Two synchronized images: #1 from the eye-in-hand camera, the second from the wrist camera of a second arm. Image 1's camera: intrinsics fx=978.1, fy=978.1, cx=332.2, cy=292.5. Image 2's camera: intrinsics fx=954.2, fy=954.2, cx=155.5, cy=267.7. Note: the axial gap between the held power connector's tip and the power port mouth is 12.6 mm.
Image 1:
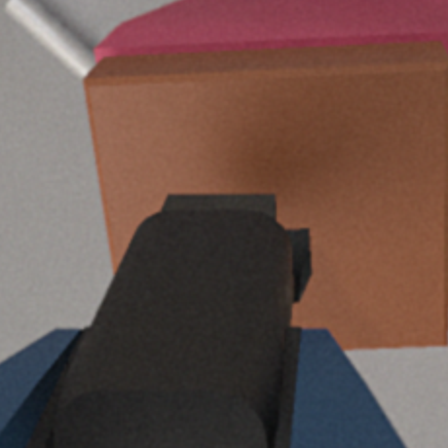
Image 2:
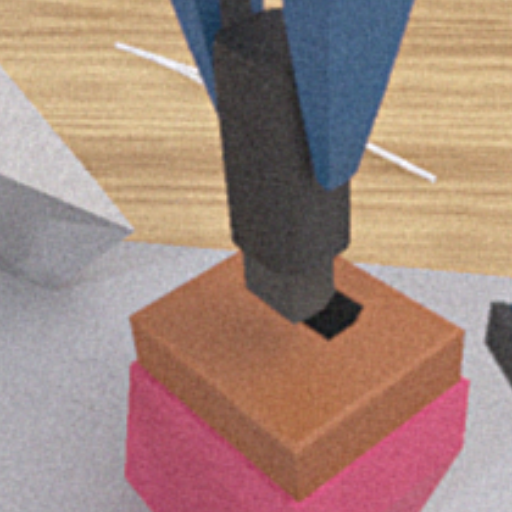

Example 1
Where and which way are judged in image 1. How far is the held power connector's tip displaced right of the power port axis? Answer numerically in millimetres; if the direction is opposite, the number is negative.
-6.1
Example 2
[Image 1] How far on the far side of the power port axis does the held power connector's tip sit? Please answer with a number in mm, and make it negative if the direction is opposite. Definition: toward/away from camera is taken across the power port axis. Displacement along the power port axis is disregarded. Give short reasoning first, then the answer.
Image 1: tip at [224, 234], power port at [262, 268]
Image 2: tip at [293, 293], power port at [324, 308]
Let g be the gap along the axis, d the offset away from image 1's camera, and s the offset to the right in image 1
s ≈ -6.1 mm
In image 1 it looks -3.5 mm out along the axis: 0.42 g + 0.91 d + 0.05 s = -3.5
In image 2 it looks 2.9 mm out along the axis: 0.75 g + 0.31 d + 0.59 s = 2.9
Solving: g = 12.5 mm, d = -9.3 mm
Answer: -9.3
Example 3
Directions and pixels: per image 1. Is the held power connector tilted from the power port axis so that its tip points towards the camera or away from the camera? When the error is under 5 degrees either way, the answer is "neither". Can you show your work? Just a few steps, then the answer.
If it were straight, the held power connector would be seen about 23° from end-on
It's seen about 23° from end-on
Its back end leans 23 - 23 = 0°
Answer: neither
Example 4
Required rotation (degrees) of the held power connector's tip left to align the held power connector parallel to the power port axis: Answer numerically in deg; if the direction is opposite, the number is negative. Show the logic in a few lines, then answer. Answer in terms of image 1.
Tip at [224, 234]
30 mm back along its center line: [194, 348]
If it were straight, that would be at [194, 348]
The difference has a component of 0.0 px left
At about 9.96 px/mm, that's 0.0 / 9.96 = 0.0 mm
Its back end leans asin(0.0 / 30) = 0° that way
Answer: 0
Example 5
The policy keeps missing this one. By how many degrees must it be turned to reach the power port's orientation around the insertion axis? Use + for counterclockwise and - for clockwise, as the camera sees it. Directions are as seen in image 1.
3°
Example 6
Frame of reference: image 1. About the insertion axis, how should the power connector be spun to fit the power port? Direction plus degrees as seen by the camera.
CCW 3°
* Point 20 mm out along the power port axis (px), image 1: [252, 333]
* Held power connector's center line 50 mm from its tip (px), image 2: [278, 38]
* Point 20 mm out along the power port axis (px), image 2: [321, 227]
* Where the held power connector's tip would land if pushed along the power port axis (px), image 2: [296, 344]
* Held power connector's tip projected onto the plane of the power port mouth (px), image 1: [233, 200]
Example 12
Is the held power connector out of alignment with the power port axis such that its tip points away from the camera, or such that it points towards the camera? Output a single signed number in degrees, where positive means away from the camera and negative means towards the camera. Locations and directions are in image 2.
0
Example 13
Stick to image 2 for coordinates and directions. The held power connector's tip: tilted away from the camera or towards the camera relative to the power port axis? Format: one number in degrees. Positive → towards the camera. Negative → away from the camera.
0
